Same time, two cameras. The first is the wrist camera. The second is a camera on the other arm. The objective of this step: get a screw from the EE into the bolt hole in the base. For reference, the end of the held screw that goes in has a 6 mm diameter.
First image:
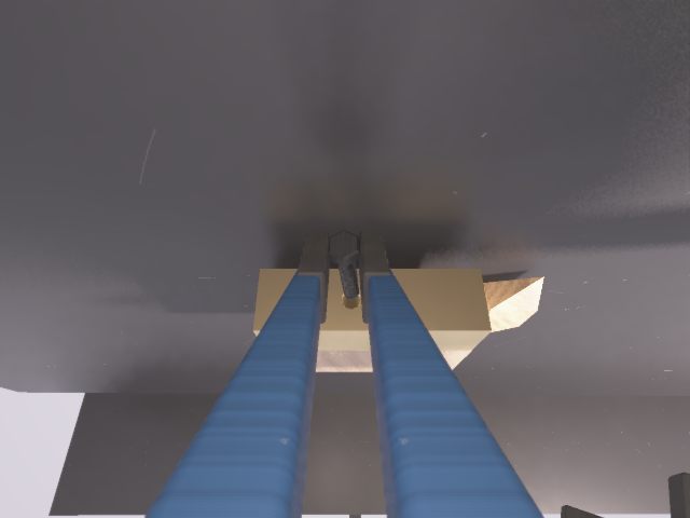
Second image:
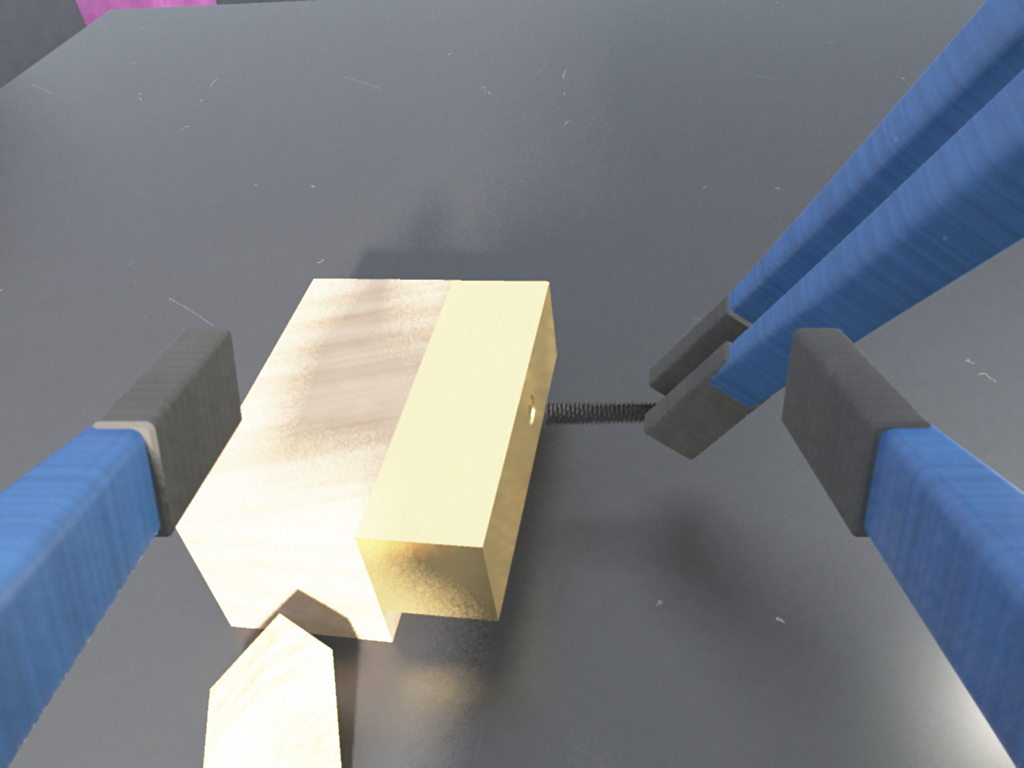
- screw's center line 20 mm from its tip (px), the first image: [347, 269]
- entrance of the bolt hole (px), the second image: [531, 409]
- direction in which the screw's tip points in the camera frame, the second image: [-0.99, 0.02, 0.15]
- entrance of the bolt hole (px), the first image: [351, 299]
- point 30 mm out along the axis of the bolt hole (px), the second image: [652, 414]
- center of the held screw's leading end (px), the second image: [546, 414]
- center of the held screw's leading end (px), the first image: [351, 292]
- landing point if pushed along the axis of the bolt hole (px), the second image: [531, 413]
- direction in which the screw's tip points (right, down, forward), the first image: [0.08, 0.48, 0.88]
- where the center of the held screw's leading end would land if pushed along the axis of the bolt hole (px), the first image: [351, 296]
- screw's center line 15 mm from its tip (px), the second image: [606, 413]

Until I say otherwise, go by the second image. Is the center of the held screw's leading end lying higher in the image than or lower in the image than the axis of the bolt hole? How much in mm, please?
1.0 mm lower

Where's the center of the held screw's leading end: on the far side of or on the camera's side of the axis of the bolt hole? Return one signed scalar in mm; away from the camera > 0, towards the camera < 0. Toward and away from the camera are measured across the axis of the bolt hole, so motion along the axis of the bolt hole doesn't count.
0.9

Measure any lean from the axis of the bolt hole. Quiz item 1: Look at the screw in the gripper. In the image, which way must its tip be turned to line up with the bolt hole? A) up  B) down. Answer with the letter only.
A

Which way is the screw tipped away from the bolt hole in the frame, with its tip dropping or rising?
dropping

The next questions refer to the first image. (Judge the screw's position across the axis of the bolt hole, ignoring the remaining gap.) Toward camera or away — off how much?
1.3 mm away from the camera.

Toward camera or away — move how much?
1.3 mm toward the camera.
